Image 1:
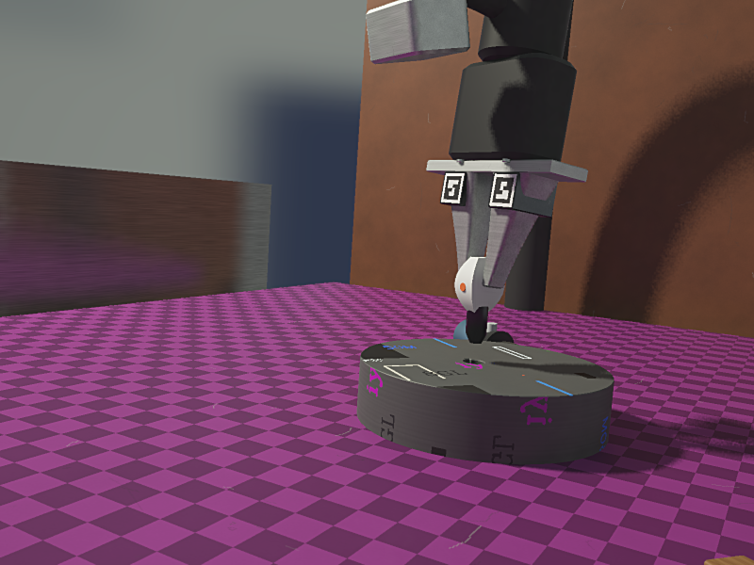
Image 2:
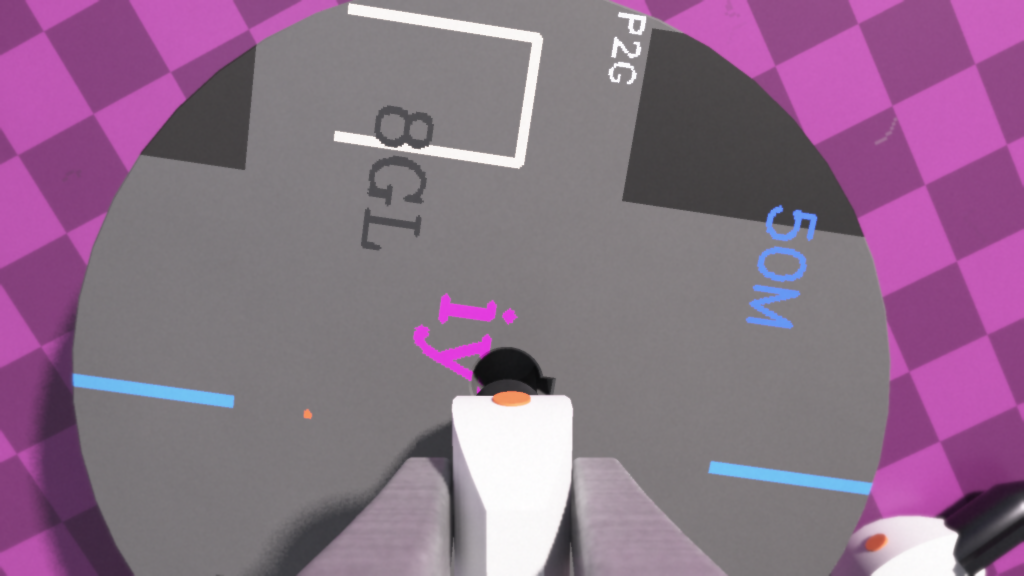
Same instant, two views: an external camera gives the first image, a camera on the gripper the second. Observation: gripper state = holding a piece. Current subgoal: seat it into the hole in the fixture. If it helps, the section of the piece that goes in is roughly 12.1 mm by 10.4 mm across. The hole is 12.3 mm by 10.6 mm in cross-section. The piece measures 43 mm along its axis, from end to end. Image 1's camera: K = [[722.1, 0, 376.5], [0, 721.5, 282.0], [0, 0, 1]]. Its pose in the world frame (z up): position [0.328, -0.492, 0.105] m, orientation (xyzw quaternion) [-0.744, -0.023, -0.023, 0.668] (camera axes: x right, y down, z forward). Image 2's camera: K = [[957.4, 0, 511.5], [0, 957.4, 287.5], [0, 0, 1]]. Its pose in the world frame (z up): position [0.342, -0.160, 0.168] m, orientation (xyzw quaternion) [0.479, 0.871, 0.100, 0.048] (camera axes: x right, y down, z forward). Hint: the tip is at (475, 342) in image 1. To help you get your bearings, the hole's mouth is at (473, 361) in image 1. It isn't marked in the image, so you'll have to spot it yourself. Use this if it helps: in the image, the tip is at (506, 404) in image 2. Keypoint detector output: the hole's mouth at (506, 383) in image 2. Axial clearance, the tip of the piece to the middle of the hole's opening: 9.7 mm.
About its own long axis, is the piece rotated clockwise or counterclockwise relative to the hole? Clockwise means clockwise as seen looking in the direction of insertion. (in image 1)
Counterclockwise
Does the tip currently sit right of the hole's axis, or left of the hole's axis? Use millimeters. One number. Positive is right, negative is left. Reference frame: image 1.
0.0
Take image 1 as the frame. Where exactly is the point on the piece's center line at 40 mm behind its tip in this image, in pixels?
(481, 263)
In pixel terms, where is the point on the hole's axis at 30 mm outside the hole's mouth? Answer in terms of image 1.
(478, 302)
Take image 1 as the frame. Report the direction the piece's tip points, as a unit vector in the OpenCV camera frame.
[-0.06, 0.99, 0.09]
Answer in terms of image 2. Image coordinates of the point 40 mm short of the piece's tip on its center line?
(514, 538)
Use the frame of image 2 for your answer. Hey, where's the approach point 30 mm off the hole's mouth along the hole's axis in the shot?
(507, 461)
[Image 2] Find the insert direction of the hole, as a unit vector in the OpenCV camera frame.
[-0.01, -0.22, 0.98]
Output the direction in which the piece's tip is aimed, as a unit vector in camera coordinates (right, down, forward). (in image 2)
[-0.03, -0.22, 0.98]
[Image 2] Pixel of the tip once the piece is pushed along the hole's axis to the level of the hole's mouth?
(506, 383)
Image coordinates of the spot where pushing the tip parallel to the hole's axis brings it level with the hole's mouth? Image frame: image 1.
(474, 361)
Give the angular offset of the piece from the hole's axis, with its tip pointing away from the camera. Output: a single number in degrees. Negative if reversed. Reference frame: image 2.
0
